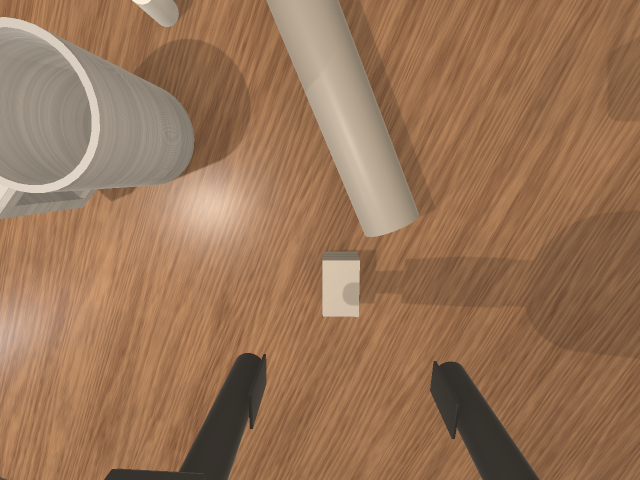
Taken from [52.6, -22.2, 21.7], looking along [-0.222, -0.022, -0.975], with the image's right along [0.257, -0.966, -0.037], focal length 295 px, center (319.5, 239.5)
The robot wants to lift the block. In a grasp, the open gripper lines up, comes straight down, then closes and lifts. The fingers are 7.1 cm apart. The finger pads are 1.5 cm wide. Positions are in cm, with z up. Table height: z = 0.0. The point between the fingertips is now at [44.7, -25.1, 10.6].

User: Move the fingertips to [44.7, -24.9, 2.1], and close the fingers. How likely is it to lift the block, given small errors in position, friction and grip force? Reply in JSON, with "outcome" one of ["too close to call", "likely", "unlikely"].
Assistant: {"outcome": "too close to call"}

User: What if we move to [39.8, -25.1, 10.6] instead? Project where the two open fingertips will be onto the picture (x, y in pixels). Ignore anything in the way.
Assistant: [244, 456] and [395, 464]

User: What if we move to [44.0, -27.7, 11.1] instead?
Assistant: [319, 407] and [489, 416]

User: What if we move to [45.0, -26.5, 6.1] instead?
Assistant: [306, 320] and [430, 324]

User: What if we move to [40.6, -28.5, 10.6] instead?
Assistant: [318, 461] and [471, 469]

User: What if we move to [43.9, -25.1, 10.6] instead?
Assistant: [262, 383] and [425, 391]

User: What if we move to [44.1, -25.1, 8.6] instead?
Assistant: [272, 352] and [414, 358]

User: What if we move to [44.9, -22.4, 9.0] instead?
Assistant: [218, 329] and [366, 335]

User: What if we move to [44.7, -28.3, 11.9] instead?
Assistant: [337, 410] and [521, 419]
